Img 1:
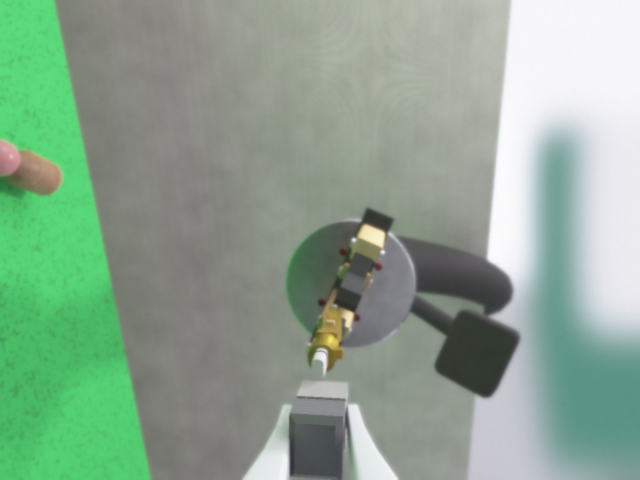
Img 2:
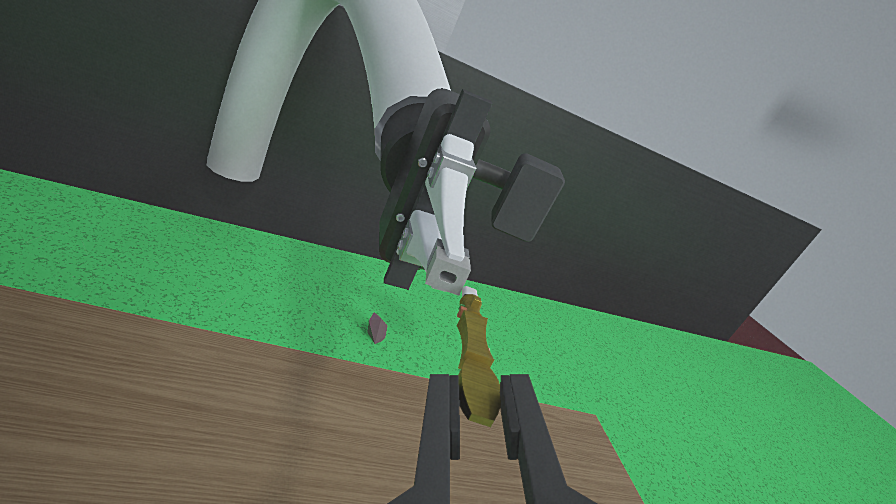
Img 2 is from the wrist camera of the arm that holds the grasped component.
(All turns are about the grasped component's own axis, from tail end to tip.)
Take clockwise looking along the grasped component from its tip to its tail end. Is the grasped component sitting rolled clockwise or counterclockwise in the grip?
counterclockwise

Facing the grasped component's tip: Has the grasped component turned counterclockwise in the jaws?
yes
